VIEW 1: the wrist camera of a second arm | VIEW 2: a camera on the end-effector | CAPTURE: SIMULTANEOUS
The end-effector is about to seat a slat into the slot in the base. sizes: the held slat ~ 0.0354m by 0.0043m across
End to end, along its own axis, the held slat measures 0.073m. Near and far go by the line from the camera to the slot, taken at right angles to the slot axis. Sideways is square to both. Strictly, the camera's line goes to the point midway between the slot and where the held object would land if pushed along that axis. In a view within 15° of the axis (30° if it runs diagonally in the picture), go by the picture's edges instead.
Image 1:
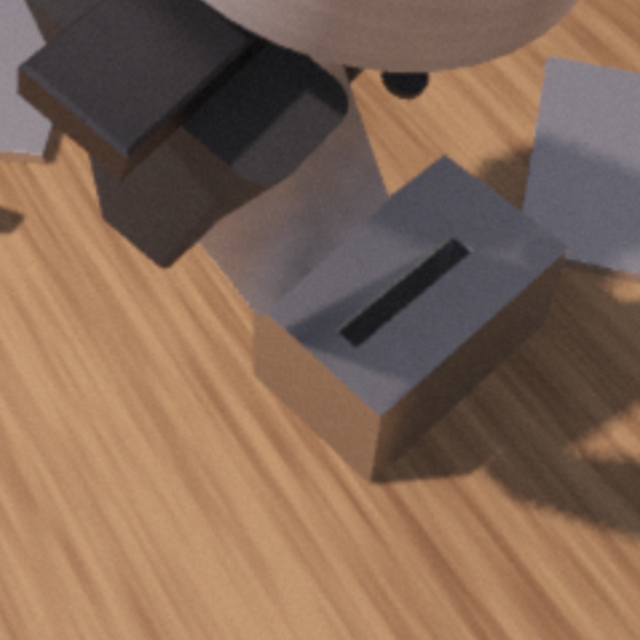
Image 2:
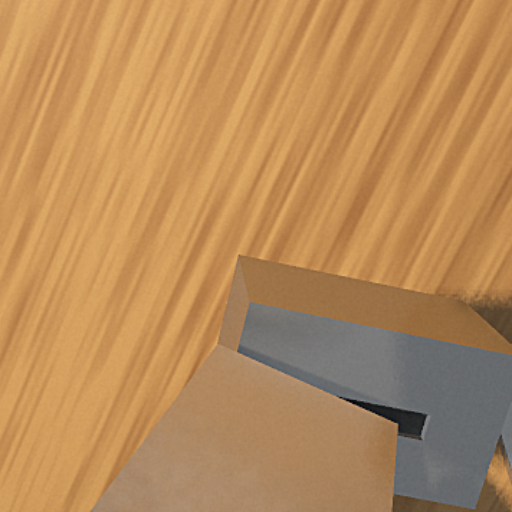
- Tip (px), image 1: (319, 251)
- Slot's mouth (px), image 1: (406, 288)
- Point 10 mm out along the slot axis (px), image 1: (411, 261)
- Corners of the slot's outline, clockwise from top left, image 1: (338, 330), (453, 236), (471, 250), (356, 346)
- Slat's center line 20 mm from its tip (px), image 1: (298, 214)
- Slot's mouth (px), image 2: (344, 411)
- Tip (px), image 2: (300, 391)
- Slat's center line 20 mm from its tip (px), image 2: (277, 451)
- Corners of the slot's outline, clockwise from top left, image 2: (266, 384), (428, 416), (421, 437), (261, 406)
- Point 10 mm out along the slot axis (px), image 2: (356, 439)
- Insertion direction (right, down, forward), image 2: [0.00, -0.18, 0.98]
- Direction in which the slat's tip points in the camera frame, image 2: [0.34, -0.14, 0.93]
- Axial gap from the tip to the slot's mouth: 17 mm
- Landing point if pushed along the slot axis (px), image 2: (287, 349)
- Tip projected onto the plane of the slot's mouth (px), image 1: (316, 297)
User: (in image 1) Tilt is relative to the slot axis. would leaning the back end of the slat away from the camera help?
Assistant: yes
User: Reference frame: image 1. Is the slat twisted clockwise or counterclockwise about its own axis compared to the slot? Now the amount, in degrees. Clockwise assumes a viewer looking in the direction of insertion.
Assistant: 4° clockwise
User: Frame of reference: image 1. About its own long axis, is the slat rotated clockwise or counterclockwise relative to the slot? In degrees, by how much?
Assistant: 4° clockwise
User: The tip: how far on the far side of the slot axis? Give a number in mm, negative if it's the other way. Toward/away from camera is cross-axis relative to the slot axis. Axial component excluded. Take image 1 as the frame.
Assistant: -5
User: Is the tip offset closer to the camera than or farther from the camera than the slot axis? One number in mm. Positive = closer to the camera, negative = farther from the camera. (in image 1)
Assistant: 5
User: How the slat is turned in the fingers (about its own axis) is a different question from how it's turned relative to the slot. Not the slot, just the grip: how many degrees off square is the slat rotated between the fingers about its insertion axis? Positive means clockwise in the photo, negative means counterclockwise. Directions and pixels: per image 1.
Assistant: 13°
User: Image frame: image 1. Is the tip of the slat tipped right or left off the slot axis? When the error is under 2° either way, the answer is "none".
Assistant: Right
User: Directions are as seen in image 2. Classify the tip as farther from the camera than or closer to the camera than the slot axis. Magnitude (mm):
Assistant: 18 mm closer
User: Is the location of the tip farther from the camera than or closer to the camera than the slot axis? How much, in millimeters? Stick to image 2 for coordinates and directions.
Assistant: 18 mm closer
